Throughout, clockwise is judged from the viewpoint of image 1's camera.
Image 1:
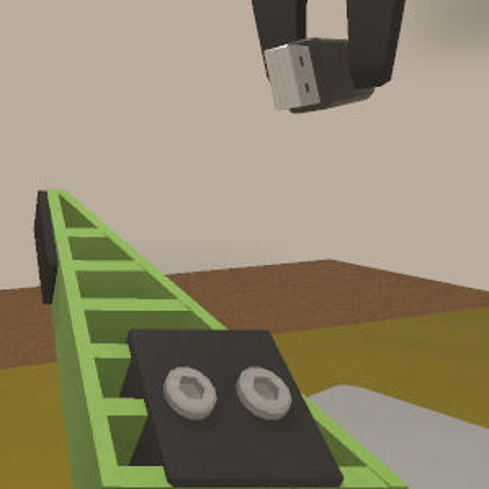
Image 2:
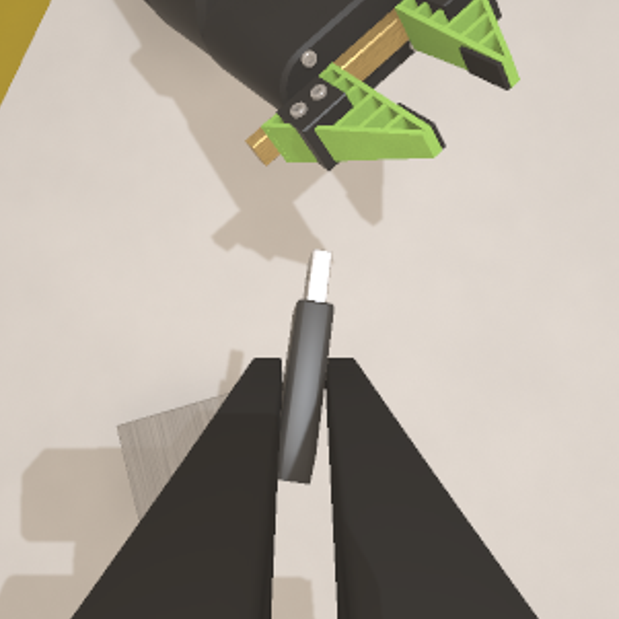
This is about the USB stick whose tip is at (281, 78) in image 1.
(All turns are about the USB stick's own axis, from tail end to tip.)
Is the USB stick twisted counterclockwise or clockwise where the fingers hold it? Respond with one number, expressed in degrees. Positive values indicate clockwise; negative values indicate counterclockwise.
-5

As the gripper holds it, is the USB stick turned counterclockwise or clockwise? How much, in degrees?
Counterclockwise, 5°

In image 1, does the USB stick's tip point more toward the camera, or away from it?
Toward
